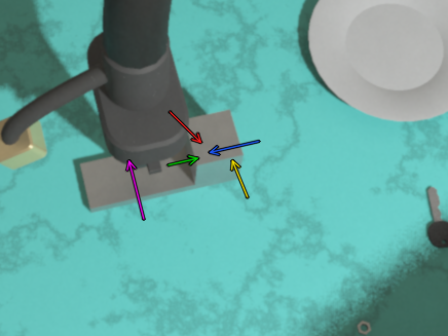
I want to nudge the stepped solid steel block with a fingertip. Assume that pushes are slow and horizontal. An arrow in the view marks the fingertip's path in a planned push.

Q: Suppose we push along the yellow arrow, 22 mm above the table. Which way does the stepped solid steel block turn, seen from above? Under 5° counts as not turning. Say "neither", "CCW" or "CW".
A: CCW
